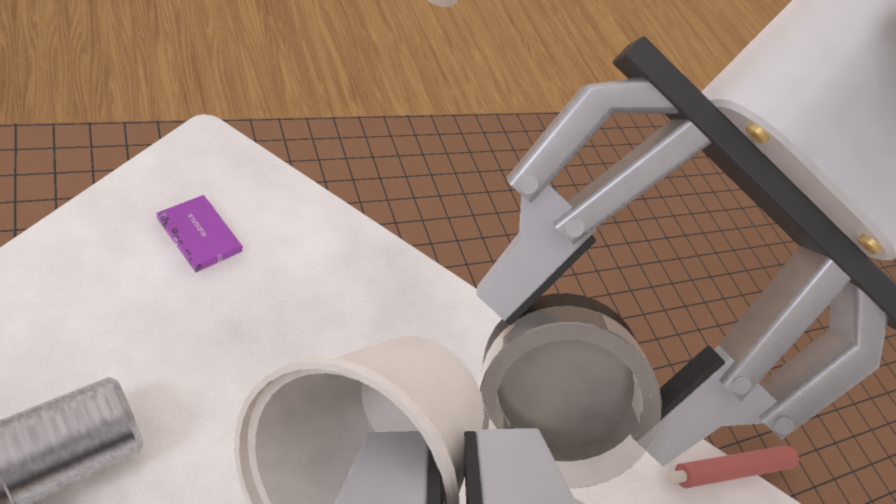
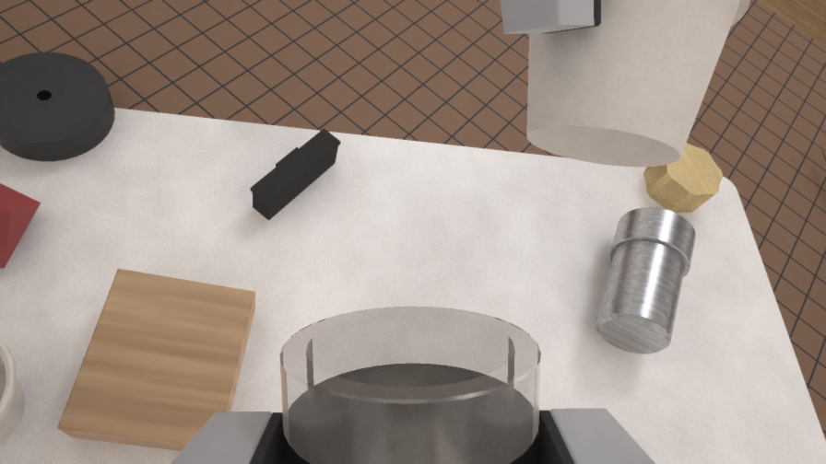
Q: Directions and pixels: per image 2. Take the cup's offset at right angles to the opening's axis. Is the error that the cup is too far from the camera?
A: Yes
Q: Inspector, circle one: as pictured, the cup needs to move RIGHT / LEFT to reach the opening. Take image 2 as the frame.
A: Left
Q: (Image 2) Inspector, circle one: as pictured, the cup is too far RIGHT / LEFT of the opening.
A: Right
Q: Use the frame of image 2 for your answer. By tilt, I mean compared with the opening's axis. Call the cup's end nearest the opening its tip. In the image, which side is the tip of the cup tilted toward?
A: Left
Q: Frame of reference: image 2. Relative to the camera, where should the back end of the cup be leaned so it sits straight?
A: Toward the camera
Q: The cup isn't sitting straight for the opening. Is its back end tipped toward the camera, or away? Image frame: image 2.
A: Away
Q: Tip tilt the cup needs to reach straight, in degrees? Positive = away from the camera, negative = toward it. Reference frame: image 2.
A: +14°
